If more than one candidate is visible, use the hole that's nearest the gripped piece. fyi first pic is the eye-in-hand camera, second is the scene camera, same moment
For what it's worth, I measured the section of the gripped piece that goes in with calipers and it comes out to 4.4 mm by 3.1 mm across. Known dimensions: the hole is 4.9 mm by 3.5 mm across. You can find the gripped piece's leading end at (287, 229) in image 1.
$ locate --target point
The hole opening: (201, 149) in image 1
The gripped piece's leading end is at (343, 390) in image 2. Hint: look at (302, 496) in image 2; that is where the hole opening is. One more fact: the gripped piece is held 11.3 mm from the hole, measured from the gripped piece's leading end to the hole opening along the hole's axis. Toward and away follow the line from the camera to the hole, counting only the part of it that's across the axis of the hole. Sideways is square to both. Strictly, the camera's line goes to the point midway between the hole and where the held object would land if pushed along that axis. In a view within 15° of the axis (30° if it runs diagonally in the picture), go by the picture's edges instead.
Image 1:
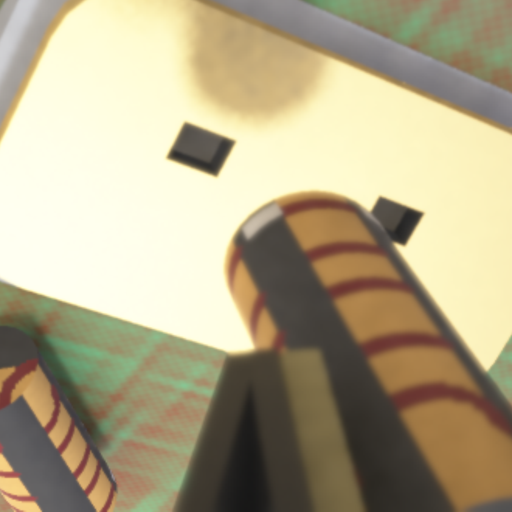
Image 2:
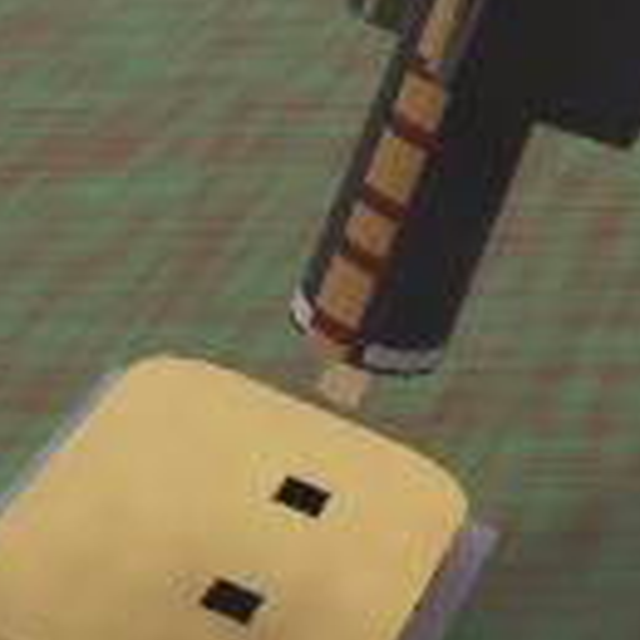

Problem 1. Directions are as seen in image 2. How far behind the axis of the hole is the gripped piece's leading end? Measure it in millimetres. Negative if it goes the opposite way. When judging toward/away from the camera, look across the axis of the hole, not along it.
-4
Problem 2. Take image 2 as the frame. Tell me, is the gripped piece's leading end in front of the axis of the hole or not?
yes
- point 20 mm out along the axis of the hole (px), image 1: (267, 278)
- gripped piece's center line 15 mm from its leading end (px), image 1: (356, 347)
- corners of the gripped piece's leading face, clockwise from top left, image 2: (331, 371), (370, 388), (355, 409), (316, 392)
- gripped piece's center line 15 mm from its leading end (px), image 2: (415, 211)
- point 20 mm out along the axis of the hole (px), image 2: (394, 265)
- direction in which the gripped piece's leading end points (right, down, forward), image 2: [-0.38, 0.87, 0.32]
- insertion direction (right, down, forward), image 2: [-0.38, 0.87, 0.32]
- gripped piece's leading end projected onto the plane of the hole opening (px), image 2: (291, 520)
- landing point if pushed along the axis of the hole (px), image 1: (248, 163)
